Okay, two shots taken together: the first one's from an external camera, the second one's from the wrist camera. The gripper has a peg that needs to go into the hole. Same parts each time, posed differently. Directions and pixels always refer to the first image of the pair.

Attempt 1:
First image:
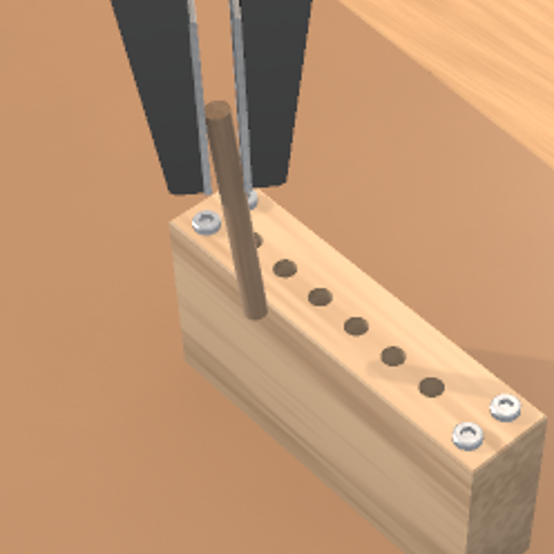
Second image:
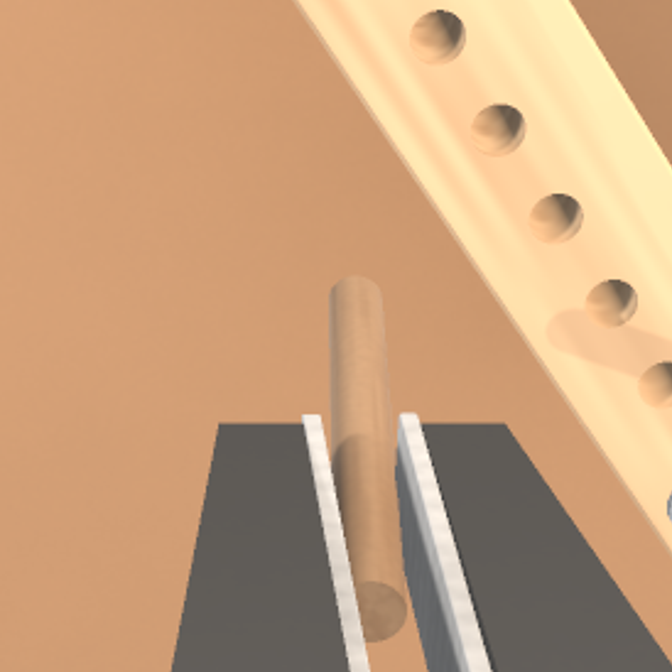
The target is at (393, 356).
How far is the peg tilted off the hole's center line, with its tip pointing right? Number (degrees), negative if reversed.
5
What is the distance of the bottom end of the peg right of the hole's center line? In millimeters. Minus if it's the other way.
-22
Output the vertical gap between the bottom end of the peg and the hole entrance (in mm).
9 mm

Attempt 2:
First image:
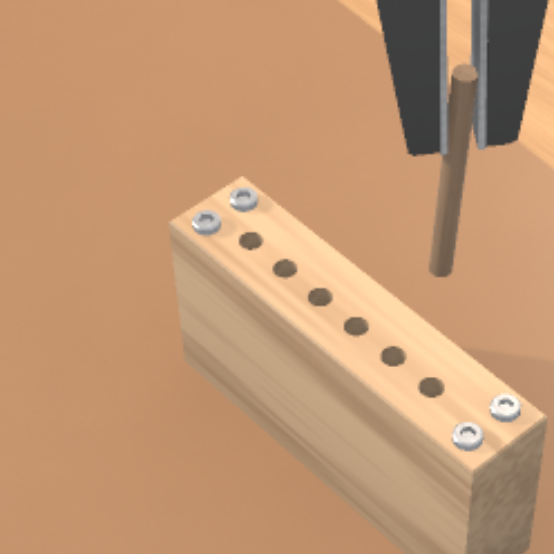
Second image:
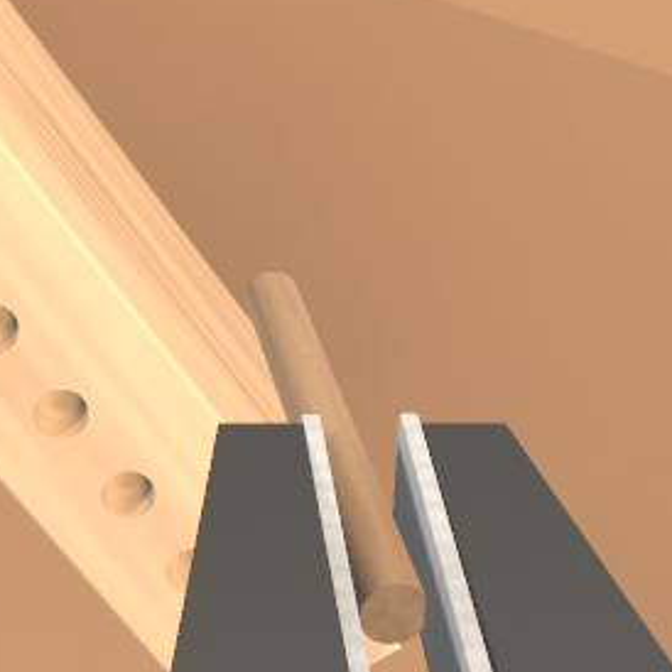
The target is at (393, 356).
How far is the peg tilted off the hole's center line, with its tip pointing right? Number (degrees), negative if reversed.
-3
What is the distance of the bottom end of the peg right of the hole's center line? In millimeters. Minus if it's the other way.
7
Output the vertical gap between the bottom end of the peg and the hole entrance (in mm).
1 mm

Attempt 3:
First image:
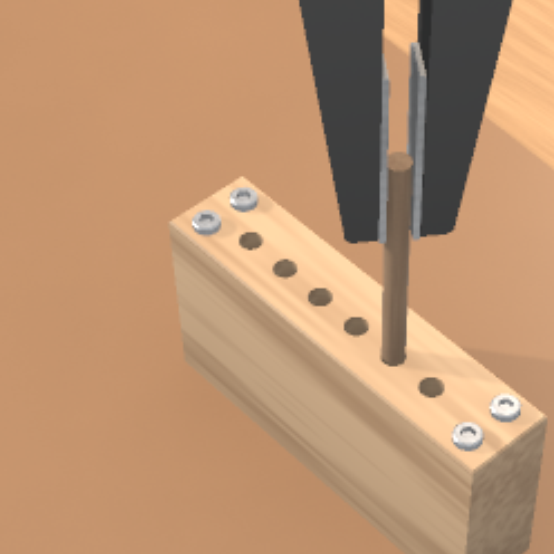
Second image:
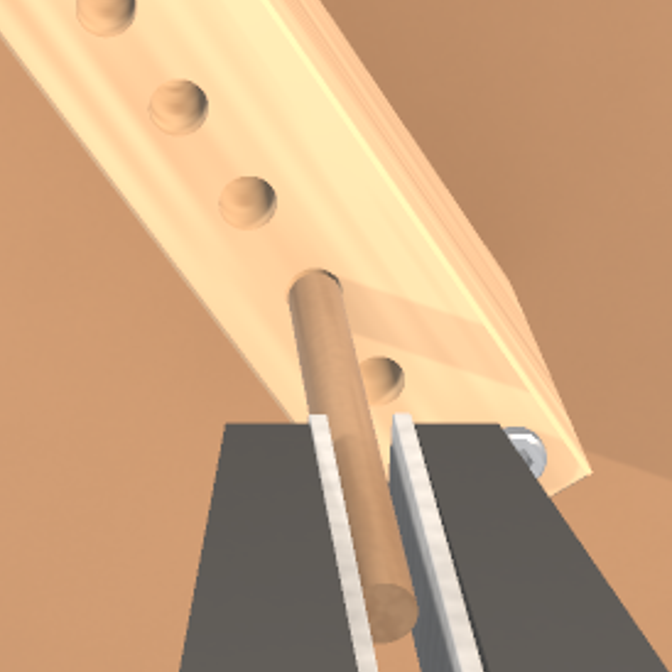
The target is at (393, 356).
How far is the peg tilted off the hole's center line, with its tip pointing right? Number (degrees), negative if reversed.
0
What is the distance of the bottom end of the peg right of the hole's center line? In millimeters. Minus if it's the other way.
0
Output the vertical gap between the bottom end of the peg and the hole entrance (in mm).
1 mm

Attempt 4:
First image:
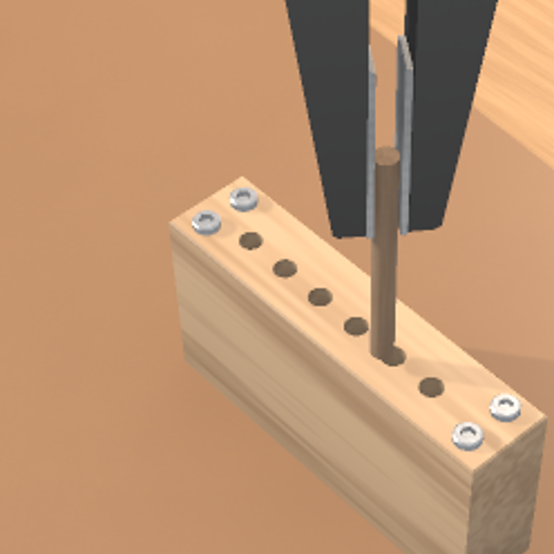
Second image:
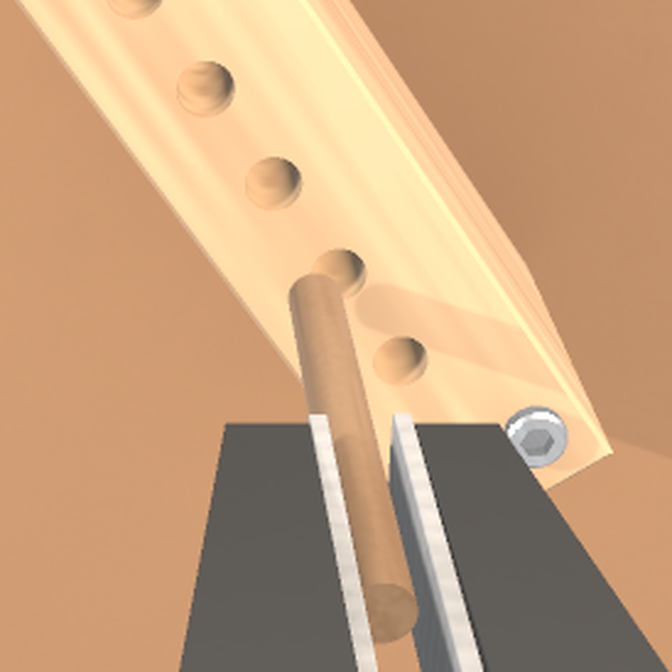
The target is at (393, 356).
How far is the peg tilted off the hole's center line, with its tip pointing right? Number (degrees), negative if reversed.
0
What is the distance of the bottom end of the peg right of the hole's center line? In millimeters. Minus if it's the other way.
-2
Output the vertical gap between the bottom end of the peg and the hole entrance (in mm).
3 mm

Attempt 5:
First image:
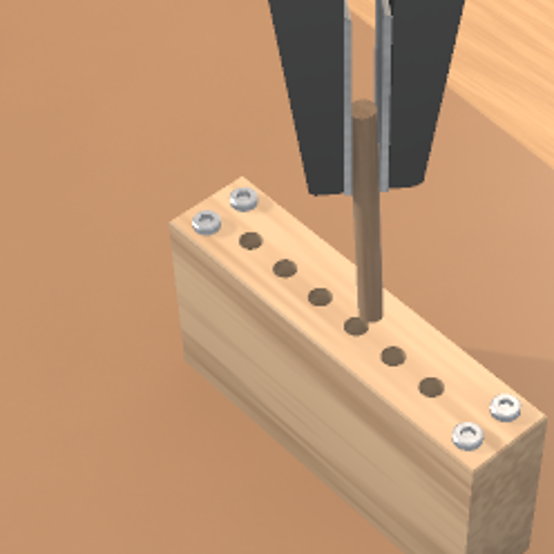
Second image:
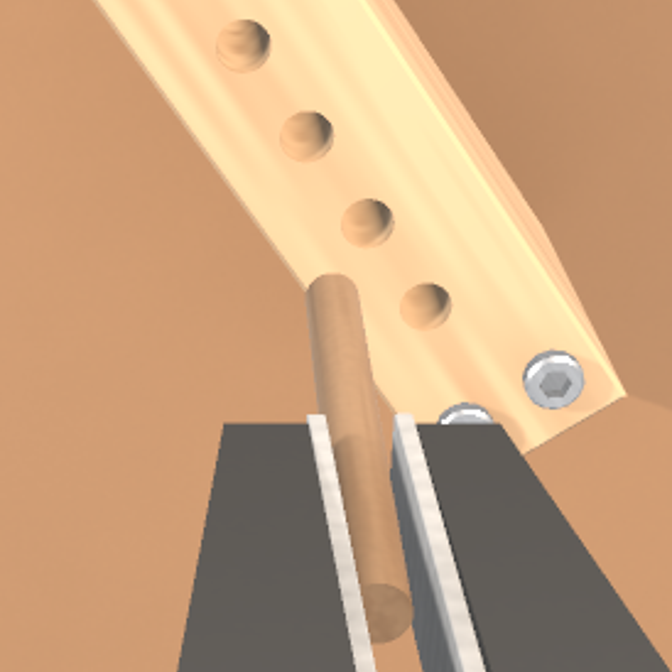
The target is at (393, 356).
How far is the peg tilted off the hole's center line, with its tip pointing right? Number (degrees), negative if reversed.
2
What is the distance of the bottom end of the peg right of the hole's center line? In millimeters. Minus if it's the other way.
-4
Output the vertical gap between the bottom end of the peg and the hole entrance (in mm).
12 mm

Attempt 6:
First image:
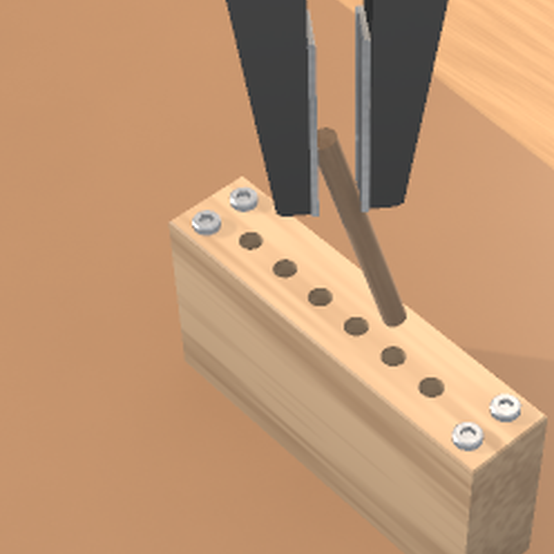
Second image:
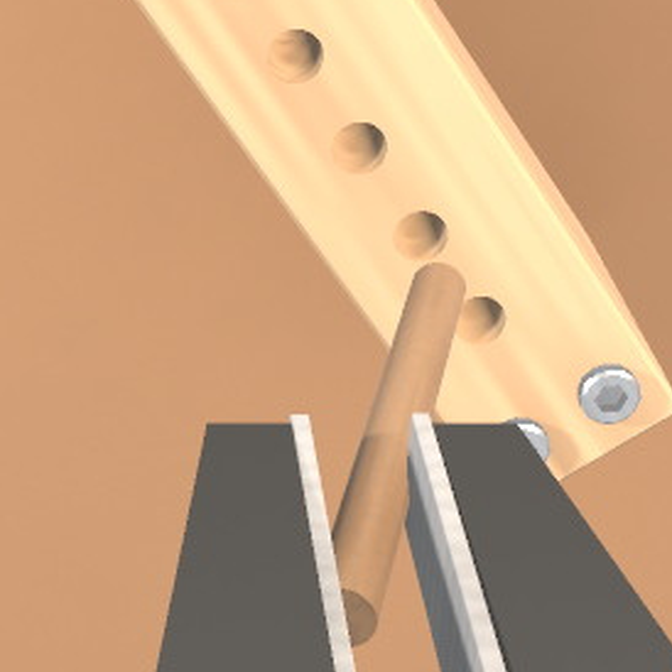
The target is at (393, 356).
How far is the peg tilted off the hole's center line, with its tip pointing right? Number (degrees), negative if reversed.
15
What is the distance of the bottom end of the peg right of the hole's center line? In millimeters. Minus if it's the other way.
0
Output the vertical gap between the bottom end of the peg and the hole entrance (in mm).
10 mm
